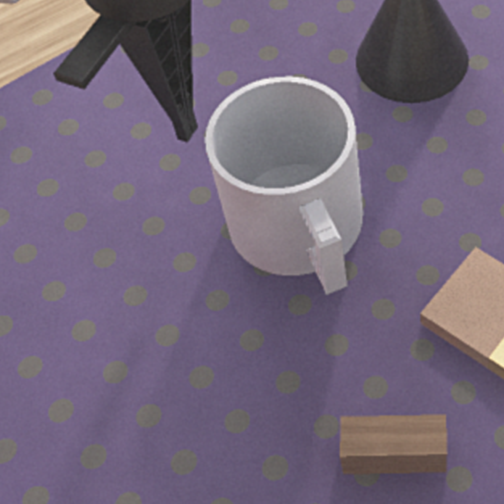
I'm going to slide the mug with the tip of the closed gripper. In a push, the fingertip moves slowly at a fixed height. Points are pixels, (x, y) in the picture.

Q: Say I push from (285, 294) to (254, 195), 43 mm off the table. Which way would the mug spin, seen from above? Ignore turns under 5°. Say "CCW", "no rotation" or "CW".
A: CW
